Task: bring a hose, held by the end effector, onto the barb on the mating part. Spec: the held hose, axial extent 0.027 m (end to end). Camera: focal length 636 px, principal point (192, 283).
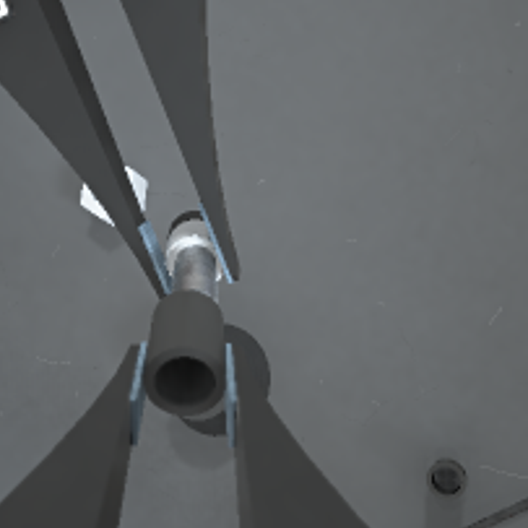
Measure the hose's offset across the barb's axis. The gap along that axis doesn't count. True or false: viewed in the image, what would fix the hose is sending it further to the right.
True

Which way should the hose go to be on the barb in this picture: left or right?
right
